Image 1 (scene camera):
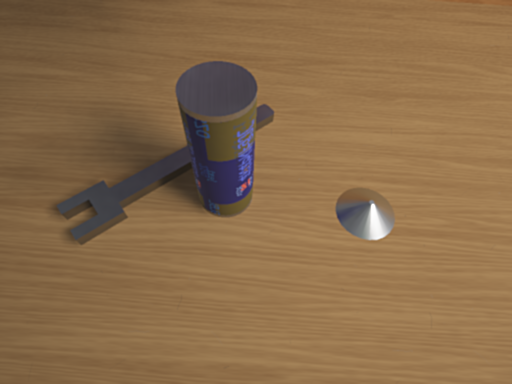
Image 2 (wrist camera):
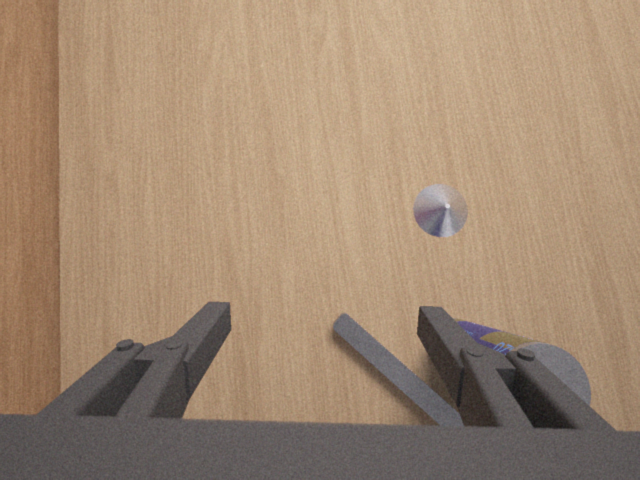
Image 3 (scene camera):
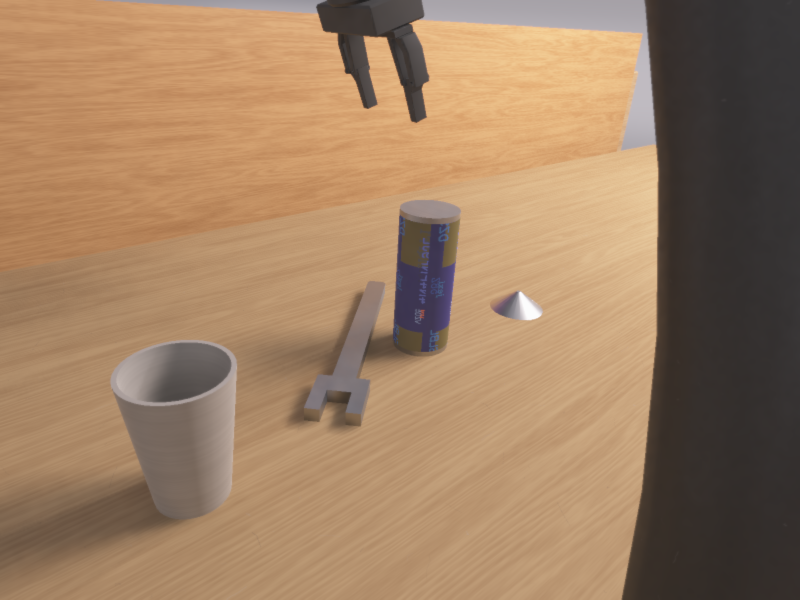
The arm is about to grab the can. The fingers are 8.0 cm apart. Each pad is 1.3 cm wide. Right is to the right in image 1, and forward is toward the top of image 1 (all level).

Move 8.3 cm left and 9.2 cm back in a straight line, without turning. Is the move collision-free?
Yes.
